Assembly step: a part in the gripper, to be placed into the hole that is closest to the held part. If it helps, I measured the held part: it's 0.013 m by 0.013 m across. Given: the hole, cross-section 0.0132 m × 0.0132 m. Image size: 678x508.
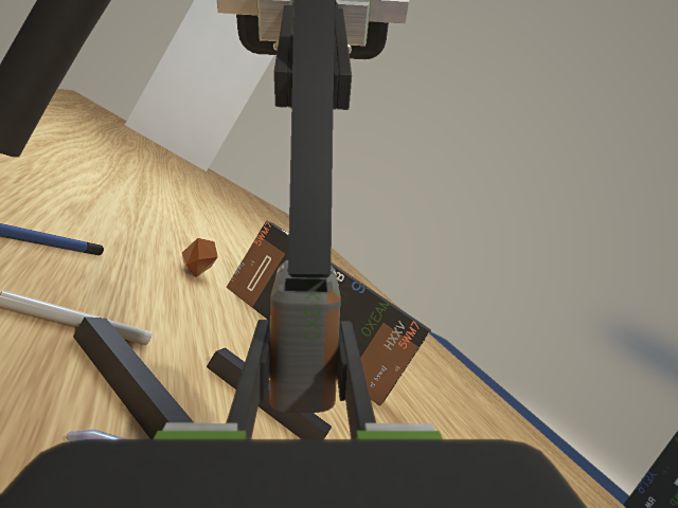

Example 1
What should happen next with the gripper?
Swing the part's back end 19° toward the viewer, pivoting on its tip. Move the part 1 mm to the left and 2 mm toward the viewer. Then push it straight in.
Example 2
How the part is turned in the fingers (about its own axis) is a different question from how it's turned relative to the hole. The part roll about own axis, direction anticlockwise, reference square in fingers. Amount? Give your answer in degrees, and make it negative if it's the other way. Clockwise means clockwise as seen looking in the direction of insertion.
0
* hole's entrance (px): [305, 284]
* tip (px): [309, 276]
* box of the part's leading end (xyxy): [290, 275, 328, 277]
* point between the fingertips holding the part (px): [312, 91]
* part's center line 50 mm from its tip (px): [312, 124]
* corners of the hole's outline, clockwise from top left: [285, 278], [326, 279], [327, 292], [283, 291]
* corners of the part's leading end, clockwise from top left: [290, 275], [328, 276], [327, 277], [291, 277]
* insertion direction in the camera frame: [-0.05, 0.97, 0.23]
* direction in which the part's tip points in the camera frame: [-0.01, 1.00, -0.09]
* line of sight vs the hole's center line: 72°
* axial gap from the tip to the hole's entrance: 2 mm
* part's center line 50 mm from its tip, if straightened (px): [314, 112]
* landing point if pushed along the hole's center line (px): [309, 283]
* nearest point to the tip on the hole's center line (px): [306, 278]
